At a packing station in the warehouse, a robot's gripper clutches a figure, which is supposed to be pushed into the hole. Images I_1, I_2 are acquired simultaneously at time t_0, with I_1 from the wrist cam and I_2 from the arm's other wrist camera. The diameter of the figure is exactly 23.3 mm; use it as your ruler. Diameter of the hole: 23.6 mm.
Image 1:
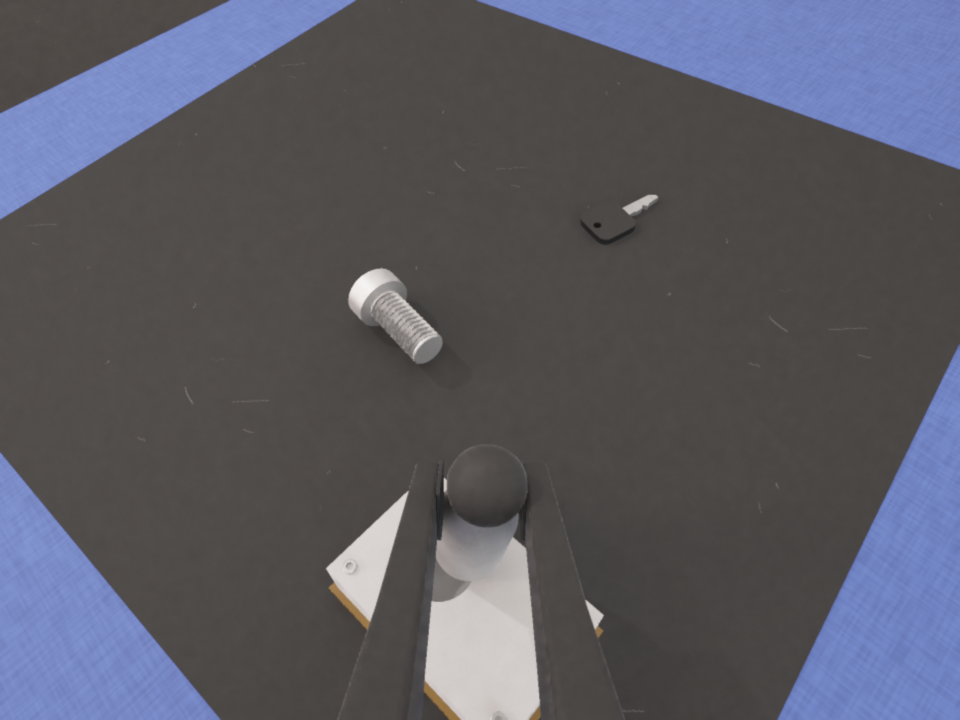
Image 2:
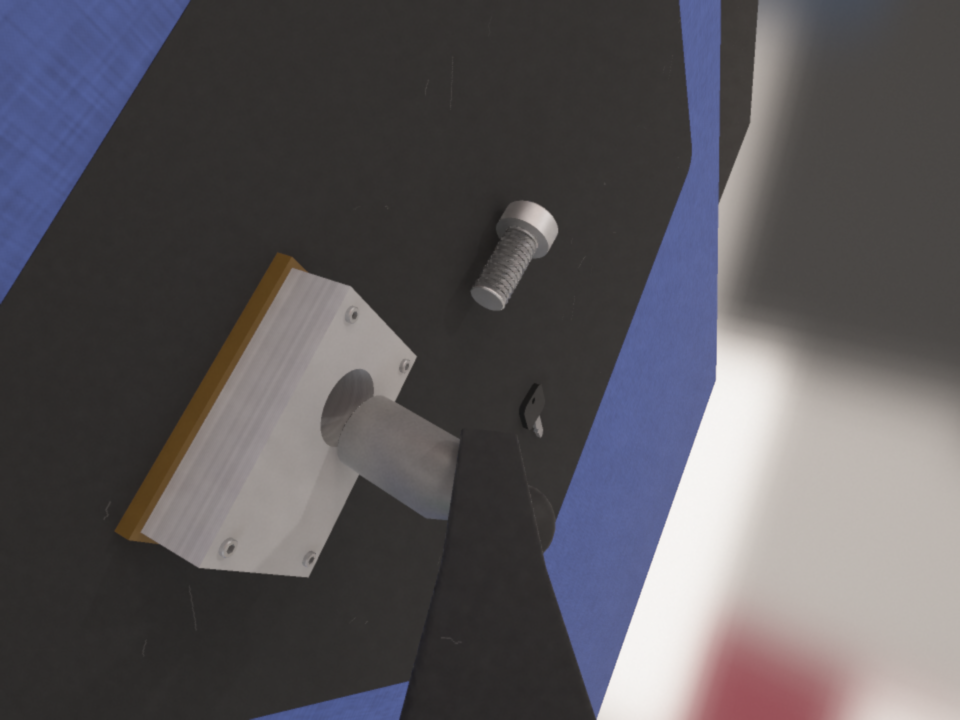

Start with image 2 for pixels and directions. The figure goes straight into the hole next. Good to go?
No. Swing the figure's rear end 7° toward the top of the picture, pivoting on its leading end. Move the figure 3.9 mm toward the top of the picture and 10.4 mm to the near side. Then push it straight in.
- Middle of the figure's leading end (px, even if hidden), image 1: [468, 545]
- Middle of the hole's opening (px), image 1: [439, 564]
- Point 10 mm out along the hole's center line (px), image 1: [438, 553]
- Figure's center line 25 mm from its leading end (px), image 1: [476, 520]
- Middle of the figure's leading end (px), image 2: [364, 429]
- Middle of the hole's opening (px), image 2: [348, 408]
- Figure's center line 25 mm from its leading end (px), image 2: [430, 470]
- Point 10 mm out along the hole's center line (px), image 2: [377, 419]
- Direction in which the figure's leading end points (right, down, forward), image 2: [-0.82, -0.41, 0.39]
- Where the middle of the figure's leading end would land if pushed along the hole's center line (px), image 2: [360, 427]
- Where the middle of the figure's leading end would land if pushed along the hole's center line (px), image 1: [469, 546]

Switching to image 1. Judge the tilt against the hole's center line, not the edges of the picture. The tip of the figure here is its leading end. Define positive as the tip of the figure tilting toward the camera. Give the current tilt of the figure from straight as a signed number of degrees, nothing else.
-5

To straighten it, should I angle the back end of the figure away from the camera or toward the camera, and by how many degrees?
Away from the camera, 5 degrees
